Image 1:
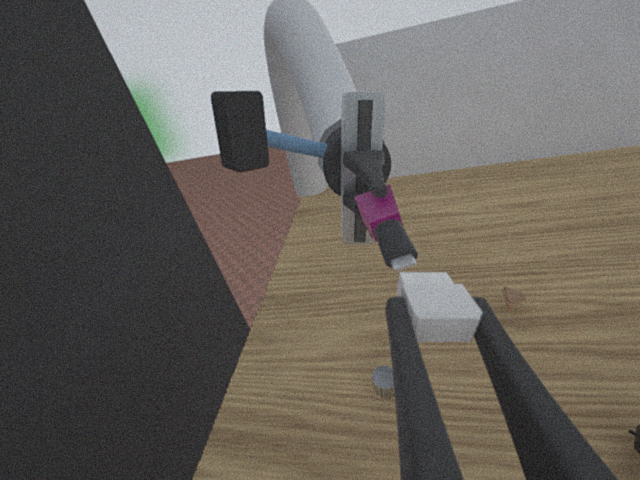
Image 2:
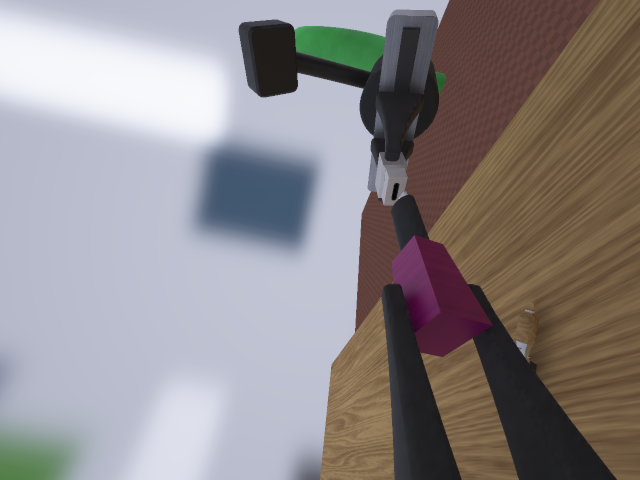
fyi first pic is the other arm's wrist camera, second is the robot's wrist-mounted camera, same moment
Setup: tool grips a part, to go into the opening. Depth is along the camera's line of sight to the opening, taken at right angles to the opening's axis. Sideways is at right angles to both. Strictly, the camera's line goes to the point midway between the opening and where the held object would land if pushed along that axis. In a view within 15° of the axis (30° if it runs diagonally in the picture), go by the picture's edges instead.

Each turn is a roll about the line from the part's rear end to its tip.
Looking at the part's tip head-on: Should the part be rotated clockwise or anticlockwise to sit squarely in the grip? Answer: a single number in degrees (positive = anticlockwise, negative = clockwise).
-20
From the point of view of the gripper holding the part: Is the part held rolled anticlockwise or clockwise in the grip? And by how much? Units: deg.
20 degrees clockwise
